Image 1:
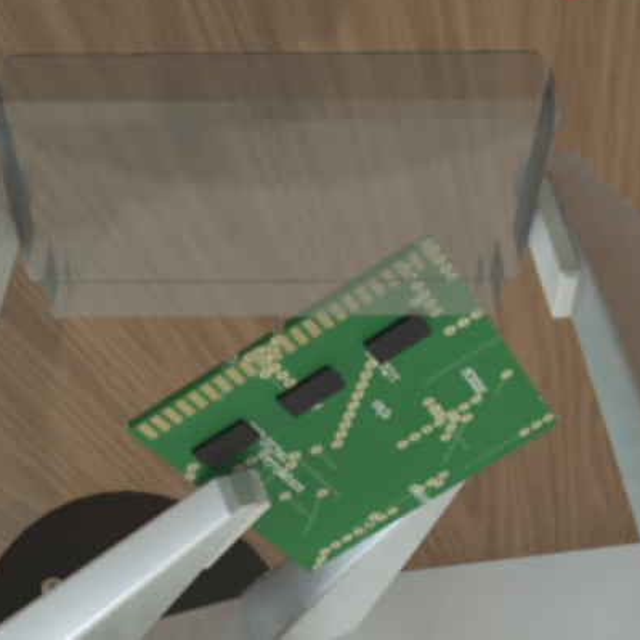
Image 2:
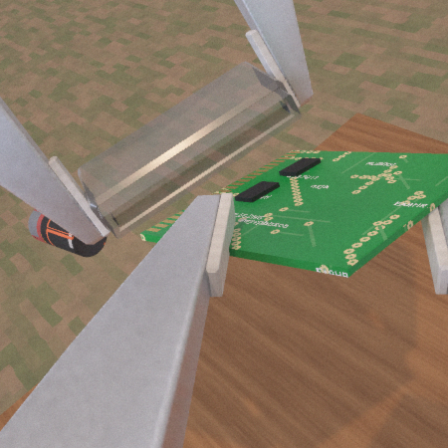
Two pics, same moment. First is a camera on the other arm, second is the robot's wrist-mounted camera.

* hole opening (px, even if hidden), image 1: (273, 293)
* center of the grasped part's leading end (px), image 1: (274, 332)
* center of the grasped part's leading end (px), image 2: (224, 190)
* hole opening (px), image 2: (204, 166)
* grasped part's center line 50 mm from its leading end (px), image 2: (415, 207)
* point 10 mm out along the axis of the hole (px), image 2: (217, 180)
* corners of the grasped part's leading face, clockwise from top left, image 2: (141, 232), (291, 150), (292, 157), (143, 239)
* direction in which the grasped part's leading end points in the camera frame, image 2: [-0.75, -0.11, 0.66]
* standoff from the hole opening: 11.3 mm
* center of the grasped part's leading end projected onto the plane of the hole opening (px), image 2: (210, 174)
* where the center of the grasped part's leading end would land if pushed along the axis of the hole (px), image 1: (274, 277)
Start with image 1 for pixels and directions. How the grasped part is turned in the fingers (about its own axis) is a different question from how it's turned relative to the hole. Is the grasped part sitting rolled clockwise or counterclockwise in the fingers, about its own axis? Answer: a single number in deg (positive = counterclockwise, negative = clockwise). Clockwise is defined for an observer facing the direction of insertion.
17
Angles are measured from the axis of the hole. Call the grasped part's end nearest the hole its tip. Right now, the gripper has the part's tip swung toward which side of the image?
Left
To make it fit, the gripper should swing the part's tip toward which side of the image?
Right
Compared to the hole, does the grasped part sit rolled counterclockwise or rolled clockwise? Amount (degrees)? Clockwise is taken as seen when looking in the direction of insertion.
clockwise, 18°
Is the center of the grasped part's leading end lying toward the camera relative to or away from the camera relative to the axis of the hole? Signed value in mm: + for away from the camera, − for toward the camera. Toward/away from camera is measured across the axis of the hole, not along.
2.4
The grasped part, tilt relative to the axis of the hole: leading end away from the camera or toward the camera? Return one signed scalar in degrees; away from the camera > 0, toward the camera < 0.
-1
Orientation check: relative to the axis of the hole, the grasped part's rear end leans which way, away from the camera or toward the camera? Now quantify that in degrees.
away, 1°
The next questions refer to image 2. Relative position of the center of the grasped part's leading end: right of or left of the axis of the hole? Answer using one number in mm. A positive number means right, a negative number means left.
1.1
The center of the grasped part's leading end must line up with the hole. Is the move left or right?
left
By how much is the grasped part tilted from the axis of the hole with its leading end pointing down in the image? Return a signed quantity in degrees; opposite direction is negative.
11
